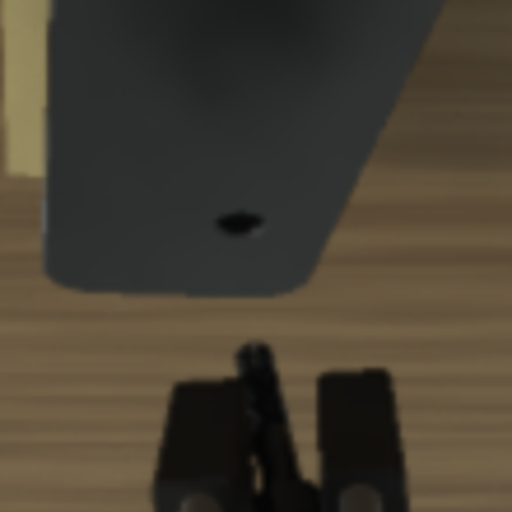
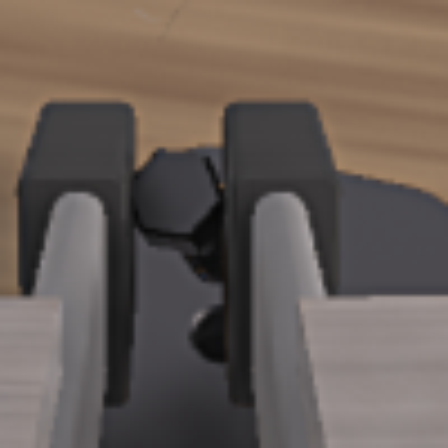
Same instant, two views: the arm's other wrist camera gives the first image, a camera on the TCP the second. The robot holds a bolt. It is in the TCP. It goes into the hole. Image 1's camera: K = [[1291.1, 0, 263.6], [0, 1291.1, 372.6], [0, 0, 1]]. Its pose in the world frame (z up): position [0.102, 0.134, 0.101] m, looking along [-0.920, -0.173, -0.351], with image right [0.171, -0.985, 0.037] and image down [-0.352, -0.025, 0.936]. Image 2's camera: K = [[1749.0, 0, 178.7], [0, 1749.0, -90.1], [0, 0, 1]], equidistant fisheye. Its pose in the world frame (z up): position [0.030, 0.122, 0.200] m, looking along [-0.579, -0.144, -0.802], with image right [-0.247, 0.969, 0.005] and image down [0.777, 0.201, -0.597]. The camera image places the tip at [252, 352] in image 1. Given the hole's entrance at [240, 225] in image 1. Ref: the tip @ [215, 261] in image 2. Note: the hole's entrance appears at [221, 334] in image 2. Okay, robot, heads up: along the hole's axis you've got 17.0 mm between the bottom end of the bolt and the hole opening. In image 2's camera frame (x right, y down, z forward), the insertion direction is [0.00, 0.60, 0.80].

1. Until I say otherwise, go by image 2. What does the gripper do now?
Swing the bolt's tail end 9 deg to the right and 12 deg away from the viewer, pivoting on its tip. Shift the bolt 1.0 mm to the right and 0.7 mm toward the viewer. Then guide it straight in.
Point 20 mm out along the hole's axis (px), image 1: [245, 373]
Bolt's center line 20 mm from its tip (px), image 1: [285, 495]
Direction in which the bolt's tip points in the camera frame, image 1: [-0.19, -0.83, 0.53]
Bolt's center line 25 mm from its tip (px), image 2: [173, 193]
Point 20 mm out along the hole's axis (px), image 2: [226, 255]
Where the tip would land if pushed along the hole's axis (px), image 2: [212, 328]
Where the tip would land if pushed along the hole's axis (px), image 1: [248, 227]
